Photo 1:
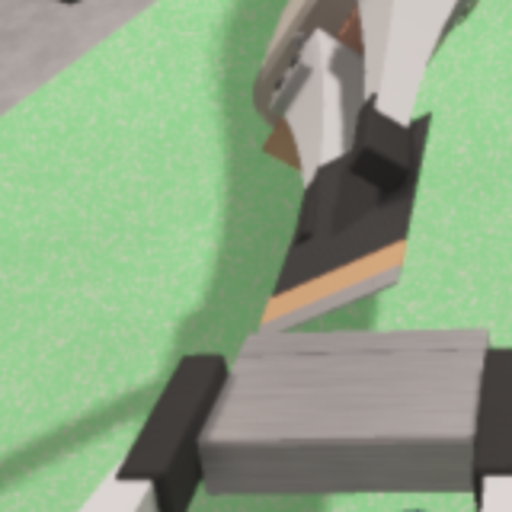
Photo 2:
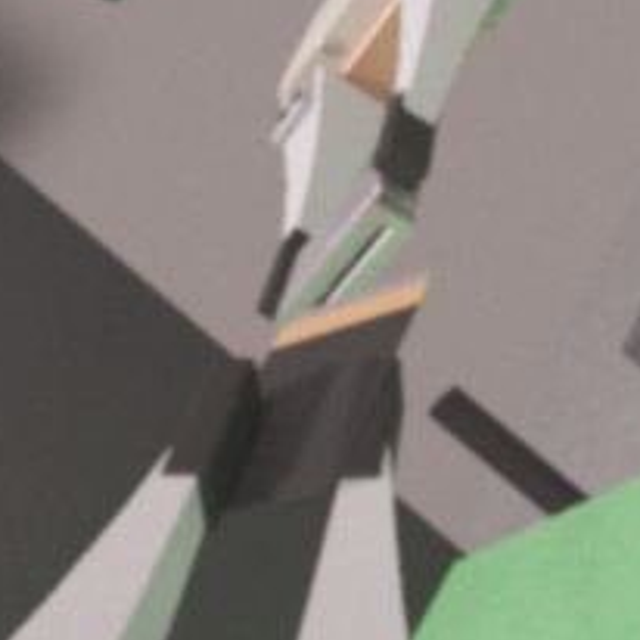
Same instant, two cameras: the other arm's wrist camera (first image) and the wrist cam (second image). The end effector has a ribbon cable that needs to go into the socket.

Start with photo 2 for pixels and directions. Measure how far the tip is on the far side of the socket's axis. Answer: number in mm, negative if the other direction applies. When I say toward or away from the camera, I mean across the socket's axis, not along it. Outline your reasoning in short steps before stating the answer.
Photo 2: tip at x=362, y=294, socket at x=341, y=280
Photo 1: tip at x=324, y=313, socket at x=369, y=355
Let g be the gap along the axis, d the offset away from photo 2's camera, and s the offset to the right in photo 2
s ≈ 4.4 mm
In photo 2 it looks 1.3 mm out along the axis: 0.64 g + 0.77 d - 0.01 s = 1.3
In photo 1 it looks -9.1 mm across the axis (right is positive): 1.0 d - 0.02 s = -9.1
Solving: g = 12.9 mm, d = -9.0 mm
Answer: -9.0

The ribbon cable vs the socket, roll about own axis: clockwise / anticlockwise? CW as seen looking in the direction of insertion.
Clockwise

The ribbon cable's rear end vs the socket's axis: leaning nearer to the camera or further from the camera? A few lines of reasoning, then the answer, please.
If it were straight, the ribbon cable would be seen about 40° from end-on
It's seen about 38° from end-on
Its rear end leans 40 - 38 = 2° nearer to the camera, so its tip points further from the camera
Answer: Nearer

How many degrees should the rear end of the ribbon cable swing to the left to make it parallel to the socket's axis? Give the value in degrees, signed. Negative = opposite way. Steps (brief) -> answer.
Tip at x=362, y=294
50 mm back along its center line: x=238, y=509
If it were straight, that would be at x=302, y=546
The difference has a component of 71.3 px to the left
At about 7.85 px/mm, that's 71.3 / 7.85 = 9.1 mm
Its rear end leans asin(9.1 / 50) = 10° that way, so its tip points to the right
Answer: -10

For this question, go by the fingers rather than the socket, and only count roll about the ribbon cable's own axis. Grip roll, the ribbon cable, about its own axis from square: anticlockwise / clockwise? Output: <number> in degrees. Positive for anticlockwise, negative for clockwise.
24
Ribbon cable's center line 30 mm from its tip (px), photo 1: x=356, y=200
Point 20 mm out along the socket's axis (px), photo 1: x=389, y=284
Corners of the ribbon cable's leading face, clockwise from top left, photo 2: x=295, y=314, x=431, y=268, x=433, y=272, x=297, y=317
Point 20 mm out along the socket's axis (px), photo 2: x=320, y=353
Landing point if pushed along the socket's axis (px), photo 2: x=373, y=248
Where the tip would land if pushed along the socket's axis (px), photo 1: x=306, y=362

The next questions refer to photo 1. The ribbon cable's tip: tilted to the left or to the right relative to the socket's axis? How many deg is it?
Right, 3°

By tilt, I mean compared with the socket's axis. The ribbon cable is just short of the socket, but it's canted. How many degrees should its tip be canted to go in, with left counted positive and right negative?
+3°
